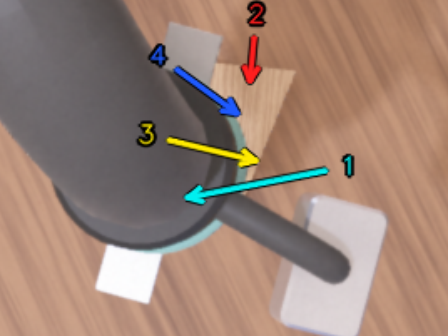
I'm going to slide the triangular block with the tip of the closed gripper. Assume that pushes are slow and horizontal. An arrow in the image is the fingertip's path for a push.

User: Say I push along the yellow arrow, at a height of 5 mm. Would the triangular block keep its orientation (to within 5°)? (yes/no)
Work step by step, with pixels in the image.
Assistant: The push goes from (169, 140) to (255, 160).
In the image, it goes mostly right.
The center of mass is at (245, 117).
The push's line passes below the center of mass.
Pushing right, below the center of mass, turns it counterclockwise.
Answer: no
